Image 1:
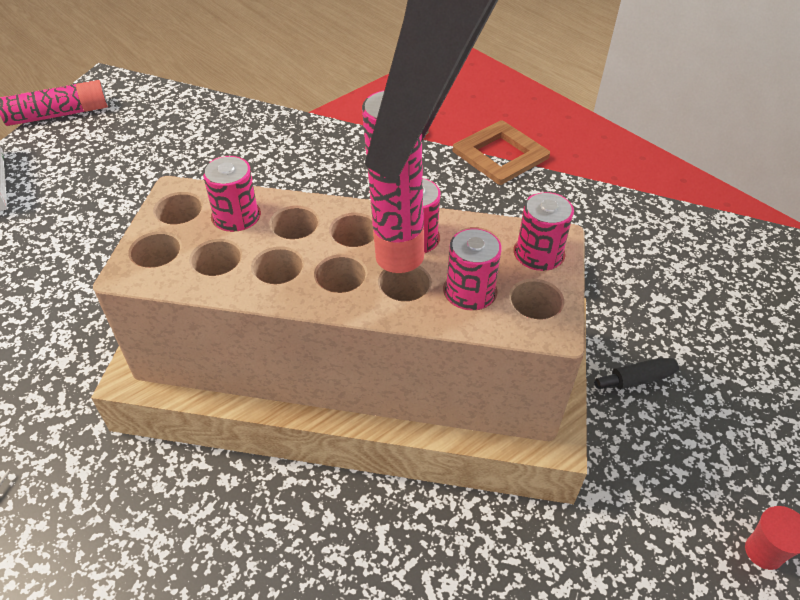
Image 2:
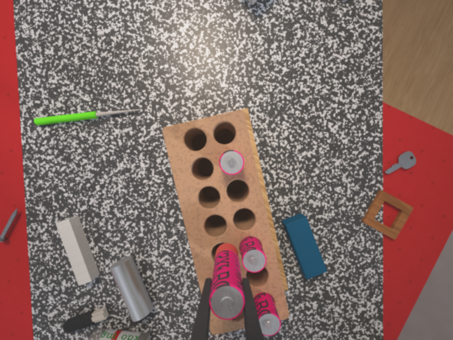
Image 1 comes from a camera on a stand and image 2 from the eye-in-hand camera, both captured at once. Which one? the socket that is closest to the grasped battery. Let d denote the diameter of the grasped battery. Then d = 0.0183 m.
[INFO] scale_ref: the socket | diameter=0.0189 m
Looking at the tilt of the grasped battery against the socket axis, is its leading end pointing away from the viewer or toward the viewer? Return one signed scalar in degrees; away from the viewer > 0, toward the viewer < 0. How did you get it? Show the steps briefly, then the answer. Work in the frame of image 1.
If it were straight, the grasped battery would be seen about 45° from end-on
It's seen about 46° from end-on
Its back end leans 46 - 45 = 1° away from the viewer, so its leading end points toward the viewer
=> -1
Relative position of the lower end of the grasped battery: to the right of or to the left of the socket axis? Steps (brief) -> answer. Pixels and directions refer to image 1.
Leading end at (399, 256), socket at (404, 281)
Gap along the axis ≈ 8.2 mm
Pushed straight in, it lands at (399, 271)
Its miss has a component of 5.3 px to the left
Scale that way ≈ 2.62 px/mm
Offset = 5.3 / 2.62 = 2.0 mm
=> Left
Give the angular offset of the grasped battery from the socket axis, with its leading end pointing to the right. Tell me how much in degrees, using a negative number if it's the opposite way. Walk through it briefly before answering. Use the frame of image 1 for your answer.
Leading end at (399, 256)
30 mm back along its center line: (396, 193)
If it were straight, that would be at (400, 194)
The difference has a component of 4.6 px to the left
At about 2.9 px/mm, that's 4.6 / 2.9 = 1.6 mm
Its back end leans asin(1.6 / 30) = 3° that way, so its leading end points to the right
=> 3
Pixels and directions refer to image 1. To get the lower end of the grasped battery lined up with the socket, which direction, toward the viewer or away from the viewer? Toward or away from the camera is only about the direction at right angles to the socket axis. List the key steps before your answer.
Image 1: leading end at (399, 256), socket at (404, 281)
Image 2: leading end at (226, 254), socket at (222, 254)
Let g be the gap along the axis, d the offset away from image 1's camera, and s the offset to the right in image 1
s ≈ -2.0 mm
In image 1 it looks 9.4 mm out along the axis: 0.68 g + 0.73 d = 9.4
In image 2 it looks 3.8 mm across the axis (right is positive): 0.91 d + 0.41 s = 3.8
Solving: g = 8.4 mm, d = 5.1 mm
=> Toward
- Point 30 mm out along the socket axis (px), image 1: (406, 222)
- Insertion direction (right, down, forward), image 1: [-0.01, 0.66, 0.75]
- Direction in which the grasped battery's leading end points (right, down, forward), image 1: [0.04, 0.68, 0.73]
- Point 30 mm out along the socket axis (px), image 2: (221, 272)
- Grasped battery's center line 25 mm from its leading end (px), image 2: (227, 267)
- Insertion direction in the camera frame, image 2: [0.00, -0.04, 1.00]
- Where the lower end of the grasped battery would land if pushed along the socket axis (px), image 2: (226, 250)
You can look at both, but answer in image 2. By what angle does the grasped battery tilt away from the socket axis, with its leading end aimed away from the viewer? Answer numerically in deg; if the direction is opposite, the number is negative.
3
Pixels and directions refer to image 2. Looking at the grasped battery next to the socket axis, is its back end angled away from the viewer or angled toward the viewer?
Toward
